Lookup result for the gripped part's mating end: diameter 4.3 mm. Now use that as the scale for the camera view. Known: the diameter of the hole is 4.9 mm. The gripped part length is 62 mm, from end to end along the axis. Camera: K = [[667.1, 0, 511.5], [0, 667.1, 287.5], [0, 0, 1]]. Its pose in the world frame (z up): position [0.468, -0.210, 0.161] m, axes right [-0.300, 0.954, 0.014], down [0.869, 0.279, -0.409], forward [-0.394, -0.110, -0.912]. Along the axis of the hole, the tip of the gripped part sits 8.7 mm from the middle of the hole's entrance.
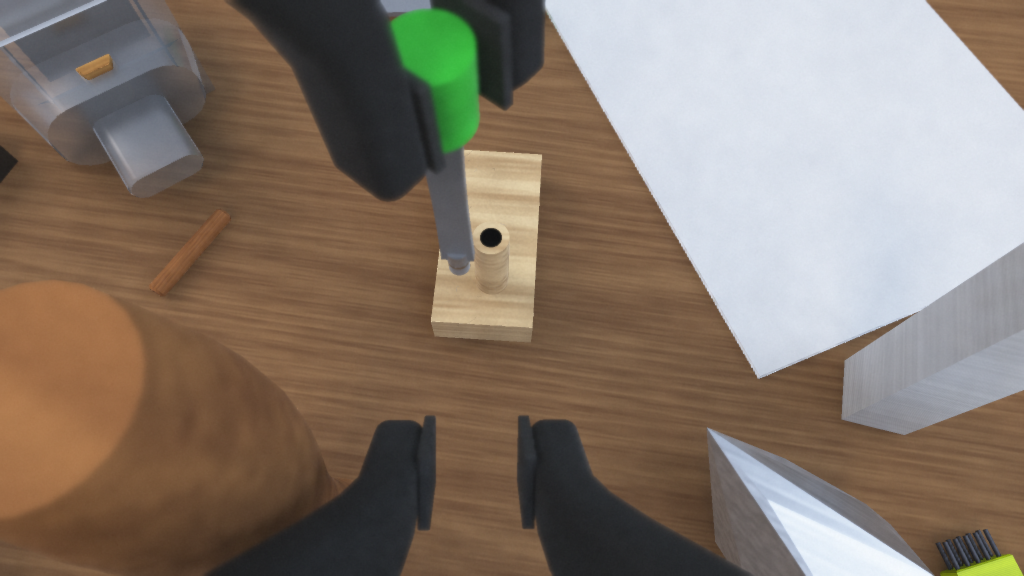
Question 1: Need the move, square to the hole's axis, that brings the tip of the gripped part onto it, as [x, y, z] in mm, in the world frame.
[-12.5, 2.3, 0.0]
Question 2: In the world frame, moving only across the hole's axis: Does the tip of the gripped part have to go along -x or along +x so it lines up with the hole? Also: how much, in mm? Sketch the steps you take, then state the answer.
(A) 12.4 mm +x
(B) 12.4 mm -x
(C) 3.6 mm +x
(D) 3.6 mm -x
Move right ≈ 7.0 mm, along [-0.38, 0.92, 0.00]
Move to the far side ≈ 10.6 mm, along [-0.92, -0.38, 0.00]
x: 7.0 × -0.38 + 10.6 × -0.92 = -12.4 mm
So: B
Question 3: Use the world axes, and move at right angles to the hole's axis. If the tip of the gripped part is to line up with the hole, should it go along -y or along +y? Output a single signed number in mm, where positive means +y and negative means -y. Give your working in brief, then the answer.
Move right ≈ 7.0 mm, along [-0.38, 0.92, 0.00]
Move to the far side ≈ 10.6 mm, along [-0.92, -0.38, 0.00]
y: 7.0 × 0.92 + 10.6 × -0.38 = 2.4 mm
So: 2.4
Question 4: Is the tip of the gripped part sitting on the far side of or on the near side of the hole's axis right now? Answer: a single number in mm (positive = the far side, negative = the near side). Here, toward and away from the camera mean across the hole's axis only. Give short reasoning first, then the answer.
Tip at [459, 266], hole at [490, 237]
Gap along the axis ≈ 8.7 mm
Pushed straight in, it lands at [462, 284]
Its miss has a component of 44.3 px to the near side
Scale that way ≈ 4.16 px/mm
Offset = 44.3 / 4.16 = 10.6 mm
So: -10.6
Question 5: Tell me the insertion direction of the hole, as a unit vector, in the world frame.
[0.00, 0.00, -1.00]
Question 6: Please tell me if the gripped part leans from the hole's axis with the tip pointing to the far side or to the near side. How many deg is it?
far side, 2°
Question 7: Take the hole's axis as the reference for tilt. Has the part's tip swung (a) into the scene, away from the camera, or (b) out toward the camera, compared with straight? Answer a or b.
a
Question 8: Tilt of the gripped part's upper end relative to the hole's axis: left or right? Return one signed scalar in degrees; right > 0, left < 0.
0
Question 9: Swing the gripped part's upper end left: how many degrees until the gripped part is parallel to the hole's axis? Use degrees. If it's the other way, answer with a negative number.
0
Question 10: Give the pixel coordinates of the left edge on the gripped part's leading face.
[448, 266]
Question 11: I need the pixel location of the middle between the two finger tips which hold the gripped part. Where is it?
[443, 117]
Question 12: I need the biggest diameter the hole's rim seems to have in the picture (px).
22 px
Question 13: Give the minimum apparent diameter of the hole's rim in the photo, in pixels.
20 px
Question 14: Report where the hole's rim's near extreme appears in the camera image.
[491, 247]
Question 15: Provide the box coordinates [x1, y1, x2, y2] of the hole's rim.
[479, 227, 502, 247]
